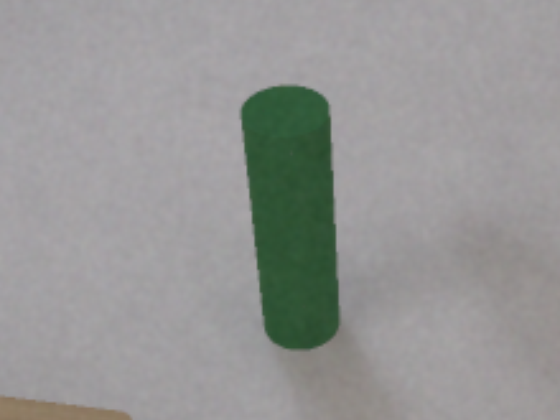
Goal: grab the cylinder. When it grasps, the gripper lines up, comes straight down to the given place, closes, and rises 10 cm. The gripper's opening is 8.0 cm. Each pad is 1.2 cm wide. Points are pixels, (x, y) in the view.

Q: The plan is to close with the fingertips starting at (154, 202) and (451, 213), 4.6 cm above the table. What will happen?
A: It's held firmly, and lifts cleanly.
